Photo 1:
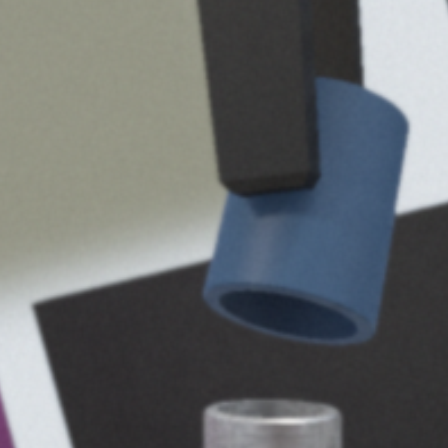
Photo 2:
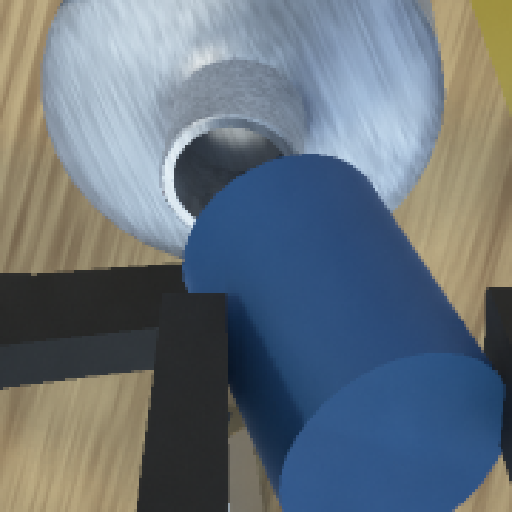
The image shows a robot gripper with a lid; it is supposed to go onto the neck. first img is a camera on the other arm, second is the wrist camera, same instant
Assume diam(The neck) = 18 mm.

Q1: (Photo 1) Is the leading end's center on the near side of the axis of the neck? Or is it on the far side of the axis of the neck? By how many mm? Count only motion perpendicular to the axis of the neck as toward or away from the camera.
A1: far side, 6.2 mm
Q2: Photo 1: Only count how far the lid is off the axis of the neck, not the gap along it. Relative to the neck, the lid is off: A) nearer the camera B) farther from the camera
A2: B
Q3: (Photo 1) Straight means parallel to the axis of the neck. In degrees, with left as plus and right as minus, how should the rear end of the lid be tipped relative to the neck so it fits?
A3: +12°
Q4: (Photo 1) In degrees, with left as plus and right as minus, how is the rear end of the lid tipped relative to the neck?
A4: -12°
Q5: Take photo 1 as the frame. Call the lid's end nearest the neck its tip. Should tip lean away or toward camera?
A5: away
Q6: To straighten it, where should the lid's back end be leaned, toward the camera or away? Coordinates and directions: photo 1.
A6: It should be leaned toward the camera.
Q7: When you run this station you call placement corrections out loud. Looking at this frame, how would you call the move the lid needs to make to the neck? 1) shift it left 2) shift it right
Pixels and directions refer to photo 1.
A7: 1
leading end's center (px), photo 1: (287, 316)
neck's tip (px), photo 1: (272, 409)
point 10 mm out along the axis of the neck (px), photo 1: (271, 333)
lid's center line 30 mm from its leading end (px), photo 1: (326, 125)
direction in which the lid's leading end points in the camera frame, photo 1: [-0.24, 0.89, -0.39]
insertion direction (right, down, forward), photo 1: [0.00, 1.00, -0.09]
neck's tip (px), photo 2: (232, 180)
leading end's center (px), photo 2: (282, 241)
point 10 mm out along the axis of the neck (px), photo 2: (226, 227)
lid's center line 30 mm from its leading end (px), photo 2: (391, 441)
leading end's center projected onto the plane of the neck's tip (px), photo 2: (285, 183)
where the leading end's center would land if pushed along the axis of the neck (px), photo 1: (288, 402)
